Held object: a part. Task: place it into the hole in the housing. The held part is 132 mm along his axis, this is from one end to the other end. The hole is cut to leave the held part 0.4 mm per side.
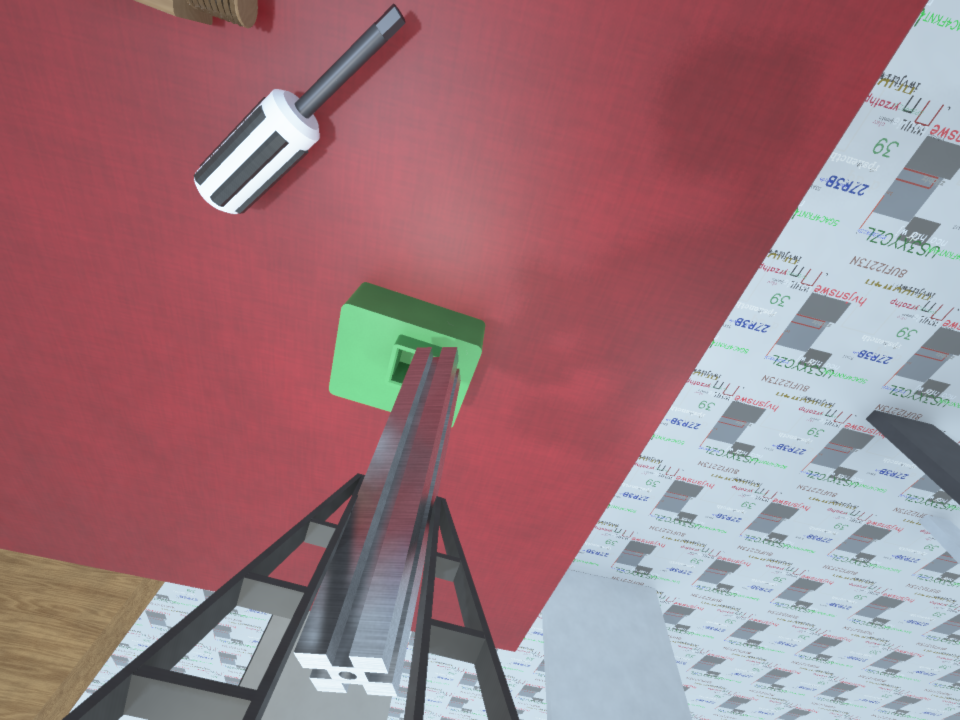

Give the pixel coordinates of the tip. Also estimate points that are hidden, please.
(439, 364)
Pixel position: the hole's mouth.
(413, 371)
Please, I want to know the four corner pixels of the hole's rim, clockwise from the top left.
(398, 349), (437, 362), (427, 392), (390, 381)
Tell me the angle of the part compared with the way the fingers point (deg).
21
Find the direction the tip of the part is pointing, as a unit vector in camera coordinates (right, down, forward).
[0.08, -0.53, 0.84]
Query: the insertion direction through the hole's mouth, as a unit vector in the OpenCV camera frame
[0.08, -0.53, 0.84]
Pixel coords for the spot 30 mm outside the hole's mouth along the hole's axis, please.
(399, 408)
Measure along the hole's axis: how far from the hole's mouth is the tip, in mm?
4 mm
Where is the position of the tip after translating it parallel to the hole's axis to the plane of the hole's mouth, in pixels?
(440, 359)
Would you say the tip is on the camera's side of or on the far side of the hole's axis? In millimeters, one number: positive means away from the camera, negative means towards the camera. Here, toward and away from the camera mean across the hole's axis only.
-13
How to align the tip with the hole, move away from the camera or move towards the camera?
Away
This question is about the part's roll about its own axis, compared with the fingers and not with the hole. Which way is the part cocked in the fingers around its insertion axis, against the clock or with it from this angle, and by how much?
Against the clock, 22°
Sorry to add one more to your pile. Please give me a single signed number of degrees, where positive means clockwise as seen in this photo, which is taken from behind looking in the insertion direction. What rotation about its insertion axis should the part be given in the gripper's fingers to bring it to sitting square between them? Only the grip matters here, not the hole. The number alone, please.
22
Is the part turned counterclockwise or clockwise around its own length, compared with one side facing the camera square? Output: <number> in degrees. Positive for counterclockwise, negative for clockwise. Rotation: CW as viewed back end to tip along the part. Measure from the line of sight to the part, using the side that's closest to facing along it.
20
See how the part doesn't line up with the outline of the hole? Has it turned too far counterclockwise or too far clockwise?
counterclockwise
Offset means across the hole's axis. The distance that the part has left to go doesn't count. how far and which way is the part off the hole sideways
11 mm right
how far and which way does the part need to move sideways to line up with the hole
11 mm left
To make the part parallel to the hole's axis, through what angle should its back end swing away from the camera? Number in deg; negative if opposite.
0
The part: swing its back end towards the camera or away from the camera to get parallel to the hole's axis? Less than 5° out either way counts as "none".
none
